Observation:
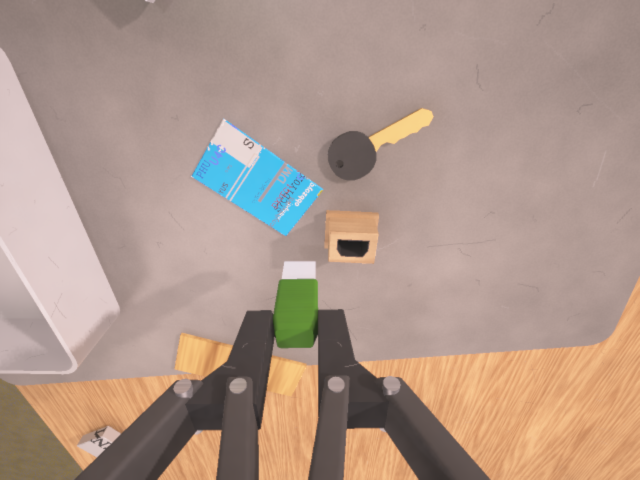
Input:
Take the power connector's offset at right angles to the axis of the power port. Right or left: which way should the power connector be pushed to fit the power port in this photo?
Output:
It should be pushed to the right.

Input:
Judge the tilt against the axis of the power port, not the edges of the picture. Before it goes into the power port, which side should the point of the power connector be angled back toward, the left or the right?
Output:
It should be angled back toward the right.

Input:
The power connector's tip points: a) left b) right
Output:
a

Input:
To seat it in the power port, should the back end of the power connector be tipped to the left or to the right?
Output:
left

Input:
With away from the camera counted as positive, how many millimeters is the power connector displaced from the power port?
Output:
4.8 mm
